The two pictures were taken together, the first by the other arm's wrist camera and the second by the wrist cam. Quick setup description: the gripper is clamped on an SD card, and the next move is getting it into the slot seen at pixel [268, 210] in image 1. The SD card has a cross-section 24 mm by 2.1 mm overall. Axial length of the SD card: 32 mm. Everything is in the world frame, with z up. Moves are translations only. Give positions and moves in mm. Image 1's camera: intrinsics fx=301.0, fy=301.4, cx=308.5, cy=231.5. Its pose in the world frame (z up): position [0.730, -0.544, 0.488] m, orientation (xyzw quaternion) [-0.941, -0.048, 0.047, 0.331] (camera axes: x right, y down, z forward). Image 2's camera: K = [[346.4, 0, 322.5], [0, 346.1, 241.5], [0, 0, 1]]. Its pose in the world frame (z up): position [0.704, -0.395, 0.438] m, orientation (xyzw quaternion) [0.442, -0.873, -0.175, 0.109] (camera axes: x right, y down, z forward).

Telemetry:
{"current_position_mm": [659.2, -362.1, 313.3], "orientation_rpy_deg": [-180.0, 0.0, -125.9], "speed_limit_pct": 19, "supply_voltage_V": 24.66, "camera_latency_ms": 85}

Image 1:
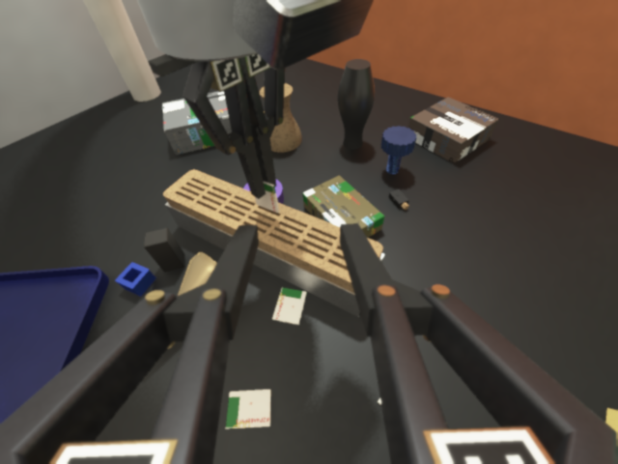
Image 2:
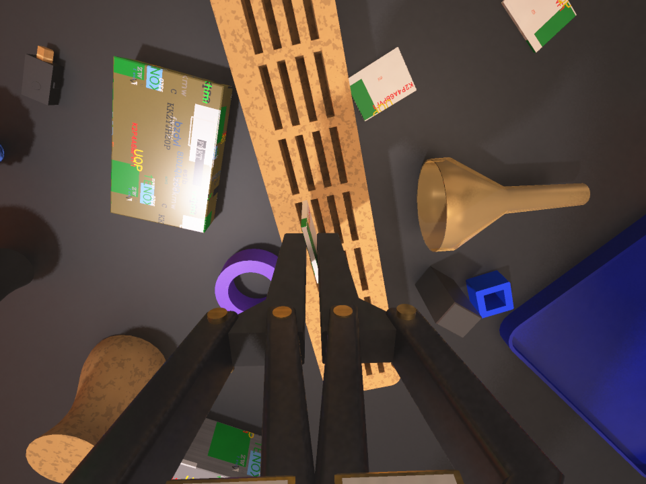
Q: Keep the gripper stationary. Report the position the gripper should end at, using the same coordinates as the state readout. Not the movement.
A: [659.2, -362.1, 313.3]
